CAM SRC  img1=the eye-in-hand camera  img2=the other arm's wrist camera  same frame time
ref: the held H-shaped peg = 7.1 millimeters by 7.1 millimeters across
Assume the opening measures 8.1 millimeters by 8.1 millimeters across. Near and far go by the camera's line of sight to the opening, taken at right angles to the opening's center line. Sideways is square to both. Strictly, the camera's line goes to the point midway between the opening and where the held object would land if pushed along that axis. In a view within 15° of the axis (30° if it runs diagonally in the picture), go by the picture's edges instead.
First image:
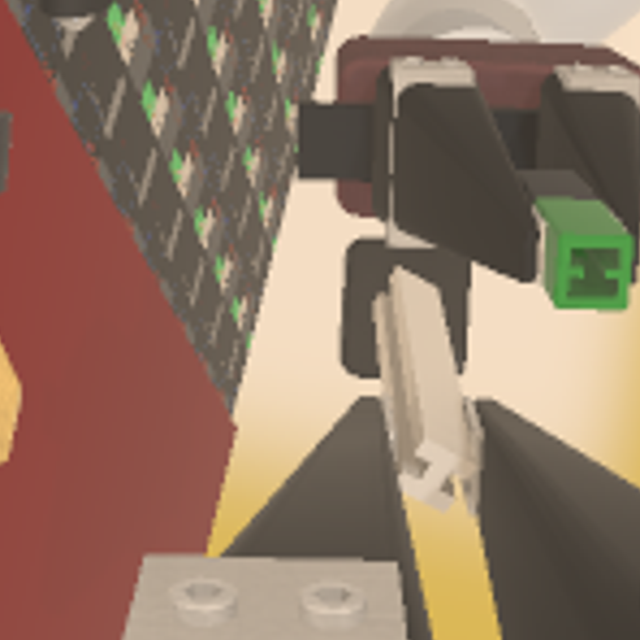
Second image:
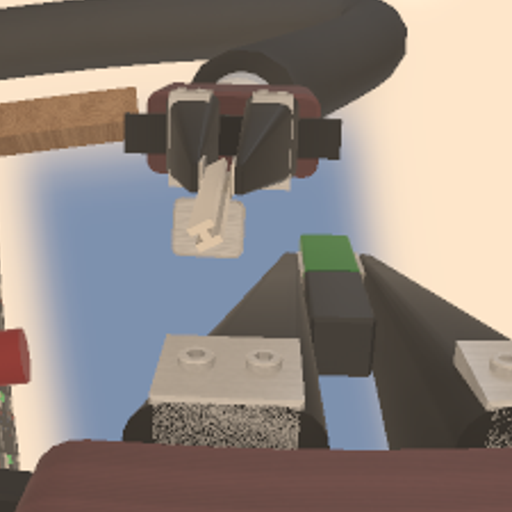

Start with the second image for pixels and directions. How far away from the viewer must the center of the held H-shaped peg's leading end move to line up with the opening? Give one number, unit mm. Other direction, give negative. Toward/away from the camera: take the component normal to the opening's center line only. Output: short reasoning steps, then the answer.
Leading end at (205, 235), opening at (323, 257)
Gap along the axis ≈ 7.9 mm
Pushed straight in, it lands at (202, 245)
Its miss has a component of 9.2 px toward the viewer
Scale that way ≈ 3.82 px/mm
Offset = 9.2 / 3.82 = 2.4 mm
Final answer: +2.4

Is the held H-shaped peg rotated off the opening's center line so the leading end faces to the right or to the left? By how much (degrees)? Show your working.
Leading end at (205, 235)
50 mm back along its center line: (218, 178)
If it were straight, that would be at (217, 190)
The difference has a component of 0.4 px to the right
At about 3.09 px/mm, that's 0.4 / 3.09 = 0.1 mm
Its rear end leans asin(0.1 / 50) = 0° that way
Final answer: 0°

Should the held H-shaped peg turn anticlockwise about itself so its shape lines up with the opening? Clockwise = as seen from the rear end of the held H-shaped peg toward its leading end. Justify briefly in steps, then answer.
Across its leading end, its midline runs from (193, 241) to (217, 230)
Matched to the opening, that would run from (191, 235) to (218, 236)
So it's rolled about 28° clockwise
Final answer: Yes

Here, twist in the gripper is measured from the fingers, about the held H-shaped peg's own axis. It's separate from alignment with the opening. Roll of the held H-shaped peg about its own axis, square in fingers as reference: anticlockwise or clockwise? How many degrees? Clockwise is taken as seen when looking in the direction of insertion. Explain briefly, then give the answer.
Across its leading end, its midline runs from (193, 241) to (217, 230)
Square in the fingers, that would run from (191, 235) to (218, 236)
So it's rolled about 28° clockwise
Final answer: Clockwise, 28°

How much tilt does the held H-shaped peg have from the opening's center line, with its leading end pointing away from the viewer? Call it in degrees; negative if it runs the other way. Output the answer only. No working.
+4

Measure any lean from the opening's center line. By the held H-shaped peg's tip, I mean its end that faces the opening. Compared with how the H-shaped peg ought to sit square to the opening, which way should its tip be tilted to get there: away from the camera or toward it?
Toward it
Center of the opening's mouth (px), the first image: (594, 273)
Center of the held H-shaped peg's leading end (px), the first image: (405, 296)
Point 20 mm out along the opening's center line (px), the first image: (619, 310)
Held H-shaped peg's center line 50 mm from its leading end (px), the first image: (430, 444)
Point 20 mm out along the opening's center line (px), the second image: (318, 234)
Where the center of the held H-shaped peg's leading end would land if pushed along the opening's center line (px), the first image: (402, 281)

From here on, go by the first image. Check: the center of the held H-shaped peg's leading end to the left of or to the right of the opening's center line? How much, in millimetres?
Left, 28.0 mm

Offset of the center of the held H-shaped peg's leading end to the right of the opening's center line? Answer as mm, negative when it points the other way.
-28.0
